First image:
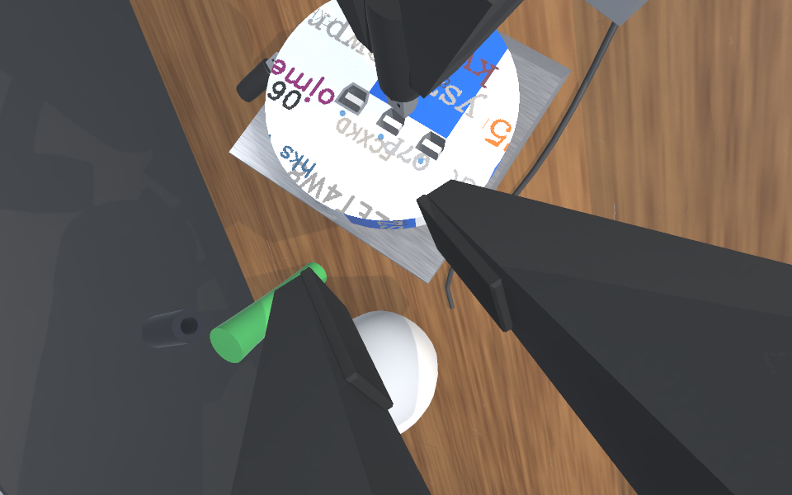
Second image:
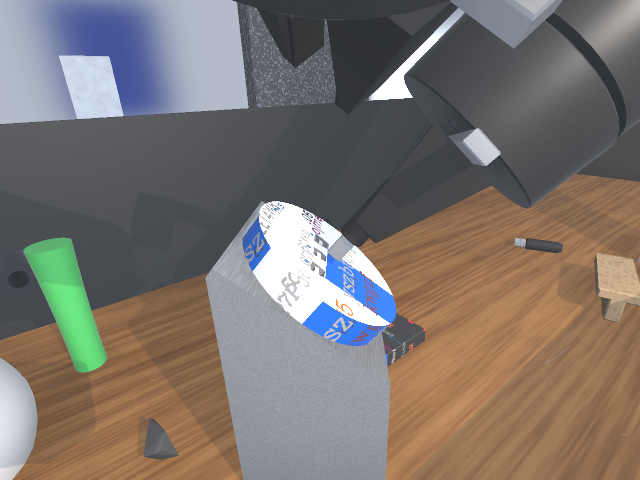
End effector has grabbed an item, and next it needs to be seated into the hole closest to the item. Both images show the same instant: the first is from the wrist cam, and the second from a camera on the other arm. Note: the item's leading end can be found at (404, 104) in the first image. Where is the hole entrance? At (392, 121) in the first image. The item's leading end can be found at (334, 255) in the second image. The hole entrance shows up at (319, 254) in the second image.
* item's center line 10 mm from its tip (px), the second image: (347, 240)
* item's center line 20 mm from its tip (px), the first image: (400, 64)
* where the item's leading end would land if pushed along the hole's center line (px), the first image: (404, 111)
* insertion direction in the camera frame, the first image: [0.07, 0.16, 0.99]
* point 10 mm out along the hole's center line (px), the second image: (332, 239)

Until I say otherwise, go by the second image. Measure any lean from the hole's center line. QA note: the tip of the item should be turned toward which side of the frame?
Right

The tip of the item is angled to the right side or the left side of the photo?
It is angled to the left side.

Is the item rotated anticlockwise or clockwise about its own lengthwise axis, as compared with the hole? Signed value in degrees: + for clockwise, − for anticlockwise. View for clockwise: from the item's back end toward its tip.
12

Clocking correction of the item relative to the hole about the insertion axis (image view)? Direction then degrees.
CCW 12 deg
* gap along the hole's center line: 5 mm
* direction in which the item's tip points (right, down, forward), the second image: [-0.64, 0.70, 0.32]
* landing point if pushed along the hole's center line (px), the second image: (328, 262)

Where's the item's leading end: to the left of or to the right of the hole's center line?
right

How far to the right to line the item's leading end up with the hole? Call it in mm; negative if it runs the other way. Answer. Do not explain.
-5

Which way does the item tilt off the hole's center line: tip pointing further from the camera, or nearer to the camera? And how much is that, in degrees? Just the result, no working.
2° nearer

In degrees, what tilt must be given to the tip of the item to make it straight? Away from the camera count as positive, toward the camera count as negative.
+2°
